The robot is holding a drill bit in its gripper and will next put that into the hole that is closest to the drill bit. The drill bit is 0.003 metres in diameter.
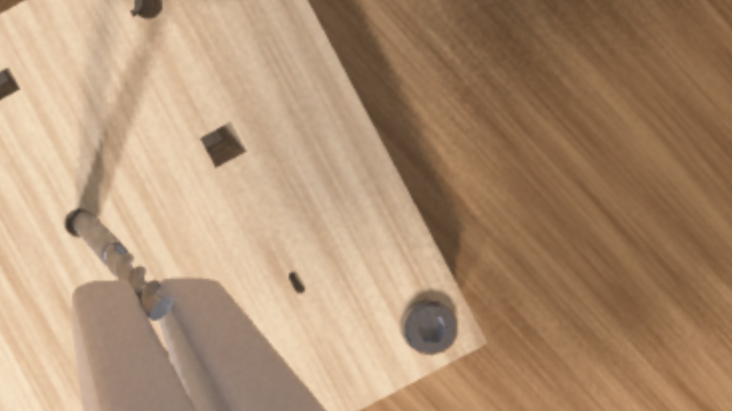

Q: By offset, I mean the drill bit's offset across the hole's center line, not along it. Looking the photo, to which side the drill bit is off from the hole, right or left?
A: Right
